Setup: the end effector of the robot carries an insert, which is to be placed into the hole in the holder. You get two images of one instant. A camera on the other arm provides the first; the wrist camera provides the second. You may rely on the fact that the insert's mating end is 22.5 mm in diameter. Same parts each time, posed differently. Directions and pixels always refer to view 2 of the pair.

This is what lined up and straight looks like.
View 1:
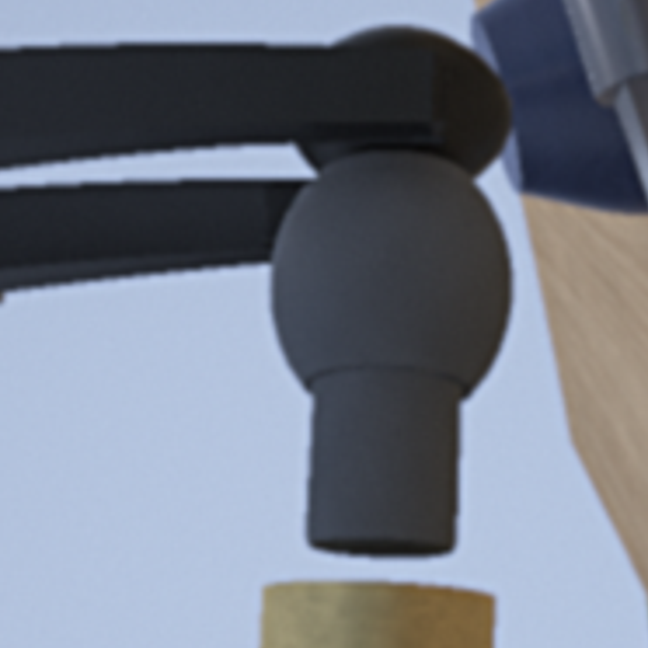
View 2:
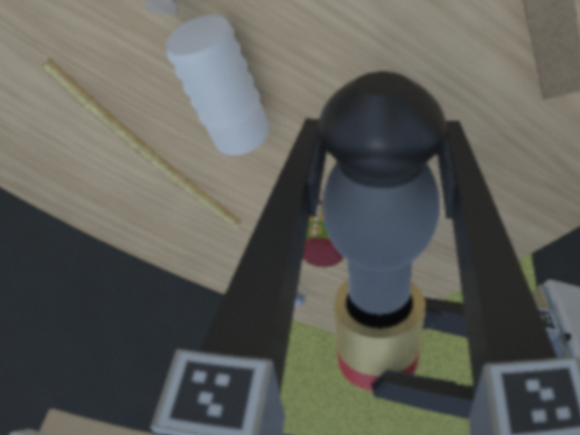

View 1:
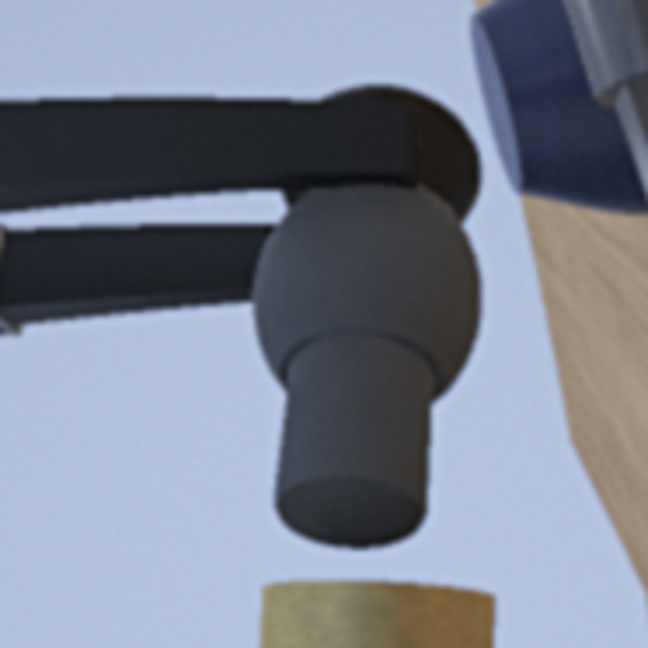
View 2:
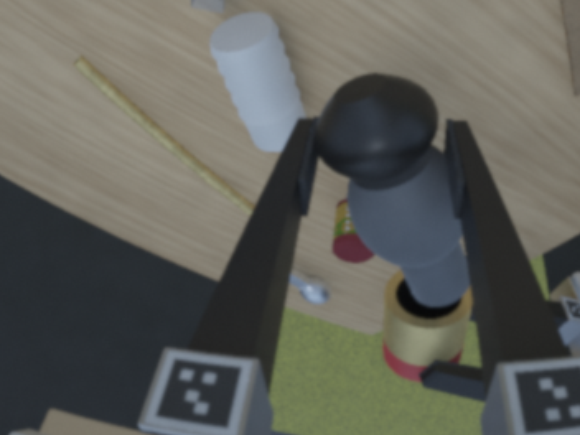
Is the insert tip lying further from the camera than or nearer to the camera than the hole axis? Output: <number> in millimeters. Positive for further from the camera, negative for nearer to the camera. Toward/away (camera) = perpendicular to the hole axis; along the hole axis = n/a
-4

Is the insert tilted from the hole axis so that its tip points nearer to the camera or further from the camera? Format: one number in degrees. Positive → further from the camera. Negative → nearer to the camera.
4

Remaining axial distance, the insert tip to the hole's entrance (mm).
11 mm

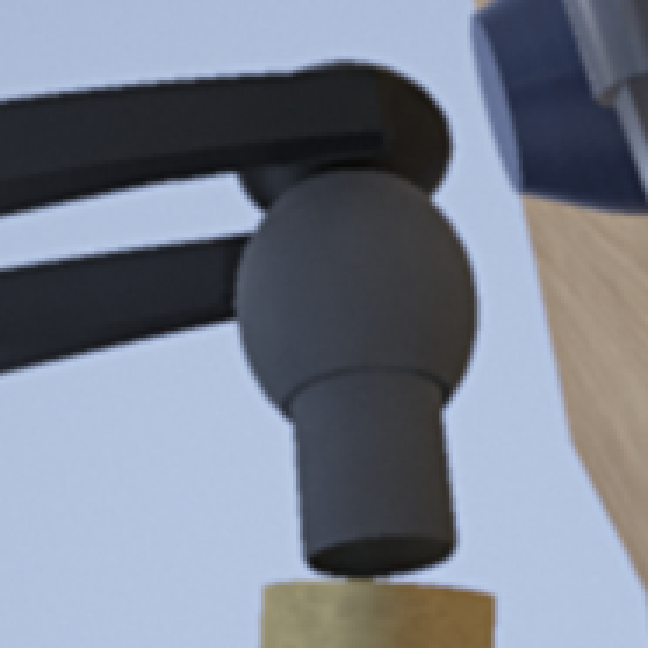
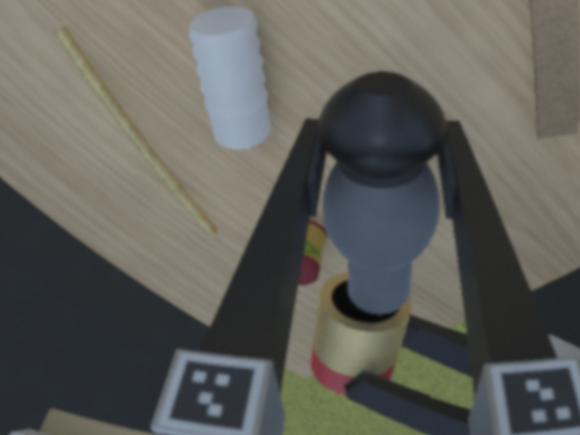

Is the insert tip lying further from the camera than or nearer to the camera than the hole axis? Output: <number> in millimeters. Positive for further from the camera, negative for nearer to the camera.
1

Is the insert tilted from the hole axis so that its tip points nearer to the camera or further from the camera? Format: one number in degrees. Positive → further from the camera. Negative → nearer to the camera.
9

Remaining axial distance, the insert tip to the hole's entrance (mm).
5 mm
